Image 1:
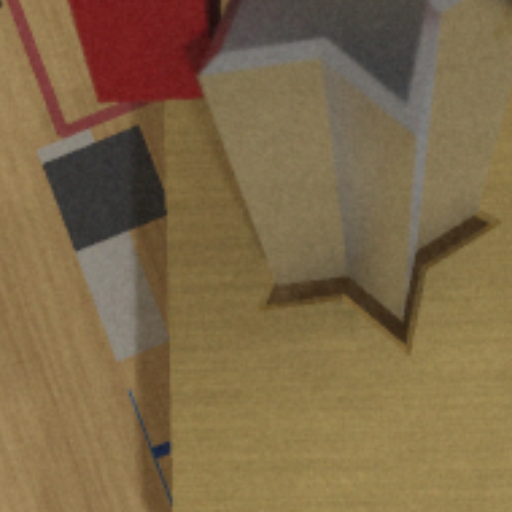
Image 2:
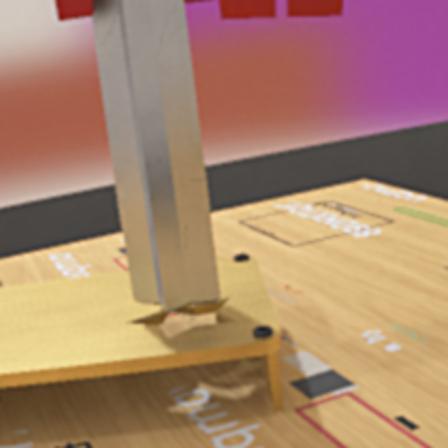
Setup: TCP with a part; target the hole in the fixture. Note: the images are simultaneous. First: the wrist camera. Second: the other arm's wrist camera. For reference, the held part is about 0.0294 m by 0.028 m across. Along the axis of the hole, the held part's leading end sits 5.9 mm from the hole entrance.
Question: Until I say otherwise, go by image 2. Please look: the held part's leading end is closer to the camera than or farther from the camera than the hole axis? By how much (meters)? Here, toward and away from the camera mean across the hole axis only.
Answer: Closer, 0.0001 m
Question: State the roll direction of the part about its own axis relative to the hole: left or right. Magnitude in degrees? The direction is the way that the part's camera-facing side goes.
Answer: 0°
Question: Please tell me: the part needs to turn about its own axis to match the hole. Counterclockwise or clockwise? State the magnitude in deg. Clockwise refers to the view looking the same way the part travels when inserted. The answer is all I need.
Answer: 0°
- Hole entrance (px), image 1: [364, 227]
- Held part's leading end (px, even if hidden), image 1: [365, 218]
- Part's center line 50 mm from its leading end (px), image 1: [361, 132]
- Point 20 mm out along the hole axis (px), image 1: [363, 199]
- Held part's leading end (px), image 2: [181, 298]
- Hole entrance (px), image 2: [184, 315]
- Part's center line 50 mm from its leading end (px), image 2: [160, 145]
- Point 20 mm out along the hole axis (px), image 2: [176, 256]
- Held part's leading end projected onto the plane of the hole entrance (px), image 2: [184, 315]
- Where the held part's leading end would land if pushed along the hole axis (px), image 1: [365, 226]
